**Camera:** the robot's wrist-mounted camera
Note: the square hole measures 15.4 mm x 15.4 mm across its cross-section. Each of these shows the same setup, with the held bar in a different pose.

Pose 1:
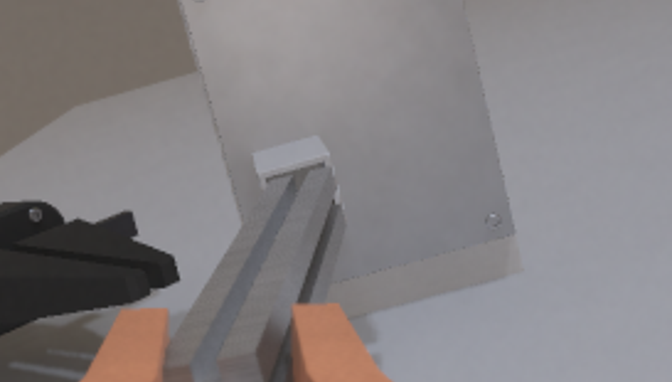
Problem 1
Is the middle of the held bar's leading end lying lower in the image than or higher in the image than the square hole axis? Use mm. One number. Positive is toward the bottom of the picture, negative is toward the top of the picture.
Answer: -1.4
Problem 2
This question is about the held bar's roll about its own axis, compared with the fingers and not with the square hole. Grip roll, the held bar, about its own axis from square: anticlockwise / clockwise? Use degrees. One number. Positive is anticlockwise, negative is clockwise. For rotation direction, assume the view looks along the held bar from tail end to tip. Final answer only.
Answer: 14.2
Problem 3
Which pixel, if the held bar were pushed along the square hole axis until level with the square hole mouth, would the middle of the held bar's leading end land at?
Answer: (304, 193)

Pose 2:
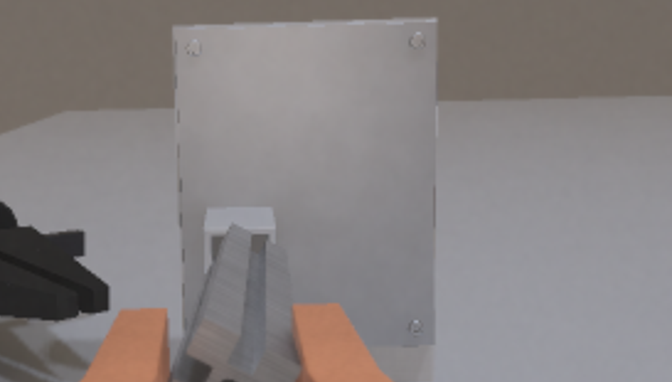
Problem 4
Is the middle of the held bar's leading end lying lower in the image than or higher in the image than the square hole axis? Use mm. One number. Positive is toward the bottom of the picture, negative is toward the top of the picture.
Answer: -4.0
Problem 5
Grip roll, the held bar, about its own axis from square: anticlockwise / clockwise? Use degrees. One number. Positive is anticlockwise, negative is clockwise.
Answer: -28.1
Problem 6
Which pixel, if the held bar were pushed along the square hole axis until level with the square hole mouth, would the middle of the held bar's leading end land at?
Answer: (244, 248)

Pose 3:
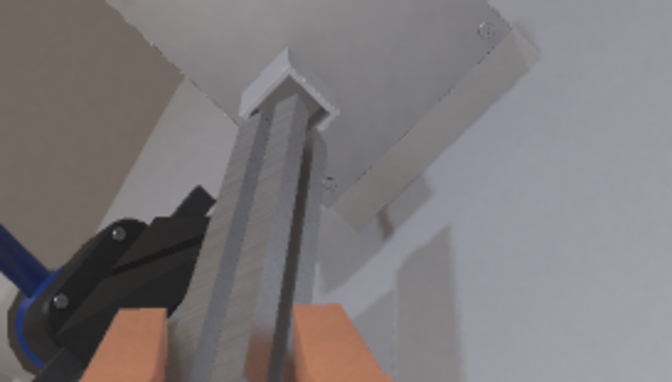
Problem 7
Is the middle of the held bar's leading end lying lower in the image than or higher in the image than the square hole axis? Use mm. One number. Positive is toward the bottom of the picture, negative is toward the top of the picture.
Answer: -1.5
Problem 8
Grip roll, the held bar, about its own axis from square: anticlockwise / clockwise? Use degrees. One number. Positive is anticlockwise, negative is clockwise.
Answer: 28.7
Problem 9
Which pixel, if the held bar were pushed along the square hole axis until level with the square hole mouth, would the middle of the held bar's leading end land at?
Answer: (283, 109)

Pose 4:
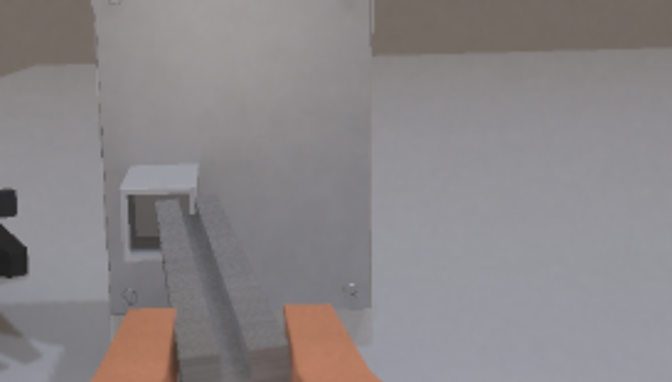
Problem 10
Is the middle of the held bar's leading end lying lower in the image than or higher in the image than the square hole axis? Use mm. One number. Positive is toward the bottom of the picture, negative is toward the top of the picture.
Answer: -0.3
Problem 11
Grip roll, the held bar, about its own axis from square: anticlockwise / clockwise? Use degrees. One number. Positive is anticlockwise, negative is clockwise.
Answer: 4.7
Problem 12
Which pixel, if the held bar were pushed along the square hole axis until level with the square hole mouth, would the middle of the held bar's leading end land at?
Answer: (189, 223)

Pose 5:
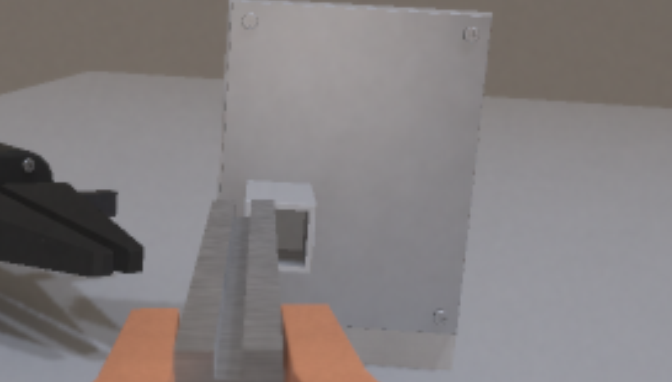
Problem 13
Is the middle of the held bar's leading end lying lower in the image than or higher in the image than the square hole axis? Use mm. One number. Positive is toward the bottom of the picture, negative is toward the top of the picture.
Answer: -6.9
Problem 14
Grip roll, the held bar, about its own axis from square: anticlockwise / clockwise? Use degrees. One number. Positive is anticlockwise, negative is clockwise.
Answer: 0.0
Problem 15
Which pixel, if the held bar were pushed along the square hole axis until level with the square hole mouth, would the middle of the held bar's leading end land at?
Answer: (245, 211)

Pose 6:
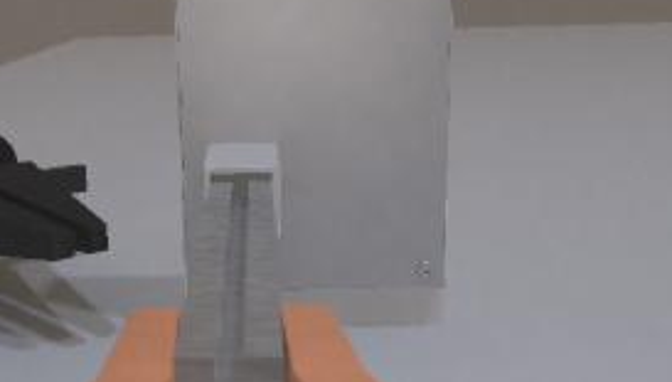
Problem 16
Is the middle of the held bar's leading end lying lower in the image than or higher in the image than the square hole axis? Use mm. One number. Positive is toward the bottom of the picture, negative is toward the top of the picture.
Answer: 0.0
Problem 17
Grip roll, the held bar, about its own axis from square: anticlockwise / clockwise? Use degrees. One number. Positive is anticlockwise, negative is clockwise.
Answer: 0.0
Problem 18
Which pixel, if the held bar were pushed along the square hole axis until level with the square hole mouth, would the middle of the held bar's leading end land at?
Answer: (242, 202)

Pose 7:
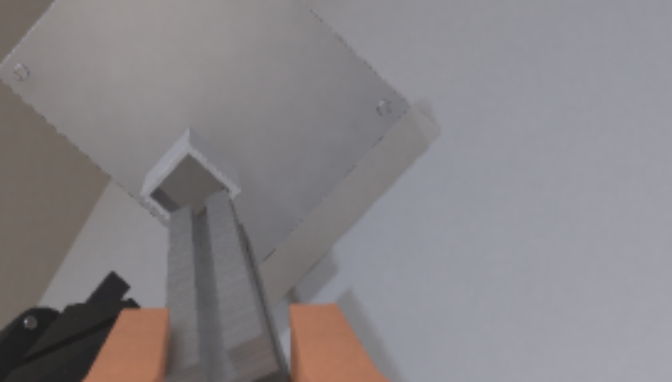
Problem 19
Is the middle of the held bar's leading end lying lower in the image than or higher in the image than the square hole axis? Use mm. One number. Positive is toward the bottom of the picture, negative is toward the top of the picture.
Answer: 5.0
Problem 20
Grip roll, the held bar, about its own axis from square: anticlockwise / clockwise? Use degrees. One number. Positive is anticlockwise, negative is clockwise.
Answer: 22.6
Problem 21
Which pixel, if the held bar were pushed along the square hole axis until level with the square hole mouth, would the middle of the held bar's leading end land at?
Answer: (210, 212)
